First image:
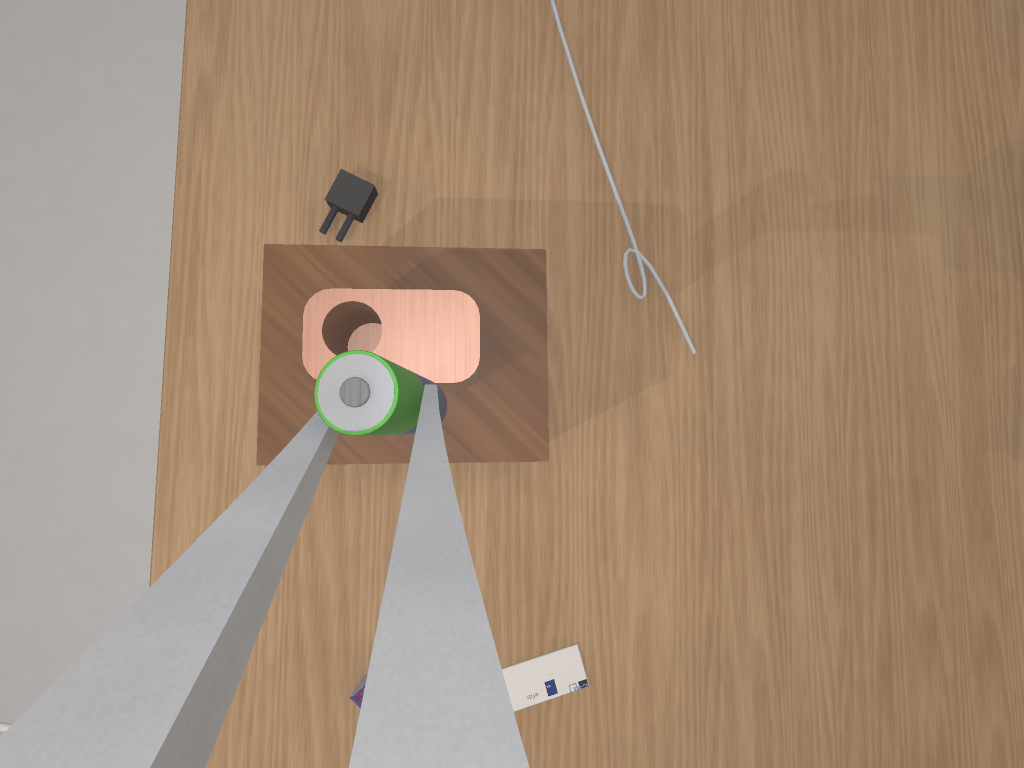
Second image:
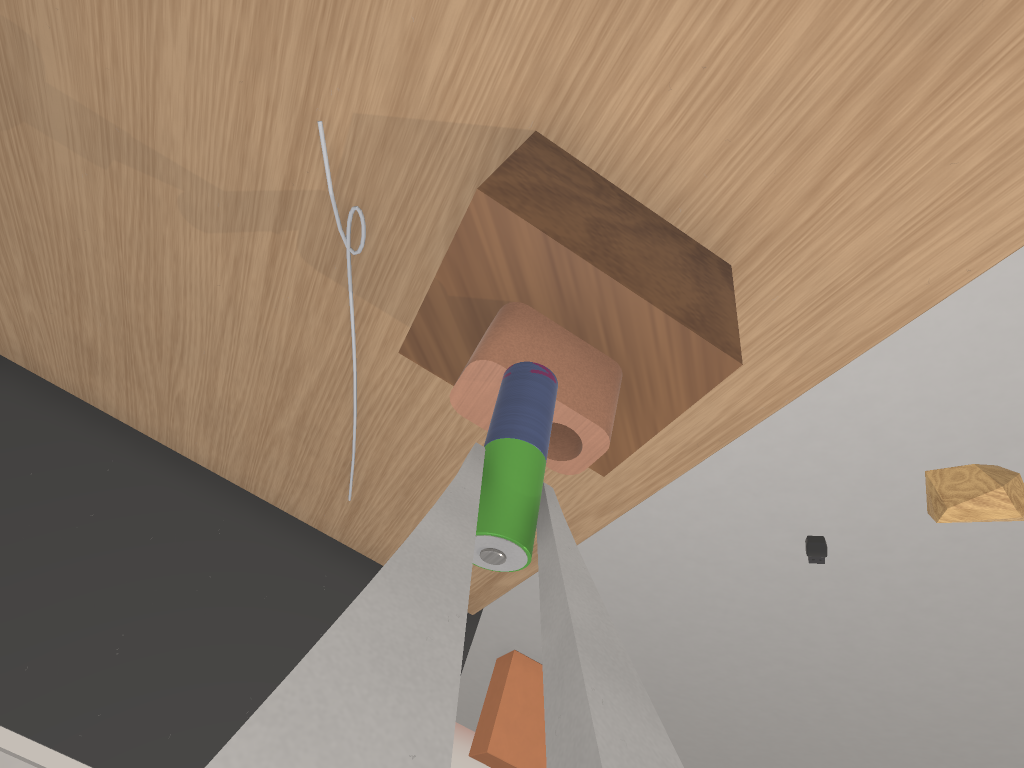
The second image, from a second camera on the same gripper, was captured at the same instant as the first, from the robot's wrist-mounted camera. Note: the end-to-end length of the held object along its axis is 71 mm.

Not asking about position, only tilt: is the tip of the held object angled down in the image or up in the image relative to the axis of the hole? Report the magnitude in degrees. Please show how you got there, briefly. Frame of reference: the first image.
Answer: Tip at [419, 406]
50 mm back along its center line: [380, 397]
If it were straight, that would be at [402, 398]
The difference has a component of 0.6 px up in the image
At about 3.55 px/mm, that's 0.6 / 3.55 = 0.2 mm
Its tail end leans asin(0.2 / 50) = 0° that way
Answer: 0°
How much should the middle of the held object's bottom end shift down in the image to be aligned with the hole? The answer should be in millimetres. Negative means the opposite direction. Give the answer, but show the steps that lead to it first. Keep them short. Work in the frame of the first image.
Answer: Tip at [419, 406], hole at [352, 330]
Gap along the axis ≈ 10.6 mm
Pushed straight in, it lands at [422, 407]
Its miss has a component of 76.7 px down in the image
Scale that way ≈ 2.5 px/mm
Offset = 76.7 / 2.5 = 30.7 mm
Answer: -30.7
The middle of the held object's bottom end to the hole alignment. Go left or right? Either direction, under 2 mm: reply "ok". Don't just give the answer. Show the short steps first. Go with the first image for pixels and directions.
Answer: Tip at [419, 406], hole at [352, 330]
Gap along the axis ≈ 10.6 mm
Pushed straight in, it lands at [422, 407]
Its miss has a component of 71.8 px right
Scale that way ≈ 2.56 px/mm
Offset = 71.8 / 2.56 = 28.0 mm
Answer: left
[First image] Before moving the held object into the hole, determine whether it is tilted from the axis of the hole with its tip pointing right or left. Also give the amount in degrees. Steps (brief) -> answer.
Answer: Tip at [419, 406]
50 mm back along its center line: [380, 397]
If it were straight, that would be at [402, 398]
The difference has a component of 22.3 px left
At about 3.61 px/mm, that's 22.3 / 3.61 = 6.2 mm
Its tail end leans asin(6.2 / 50) = 7° that way, so its tip points right
Answer: 7° right
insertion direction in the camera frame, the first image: [-0.08, 0.09, 0.99]
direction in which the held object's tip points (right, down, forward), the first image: [0.05, 0.09, 0.99]
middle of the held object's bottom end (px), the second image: [530, 382]
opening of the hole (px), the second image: [555, 442]
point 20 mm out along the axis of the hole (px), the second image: [545, 476]
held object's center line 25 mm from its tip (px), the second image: [519, 432]
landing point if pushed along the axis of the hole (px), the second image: [537, 365]
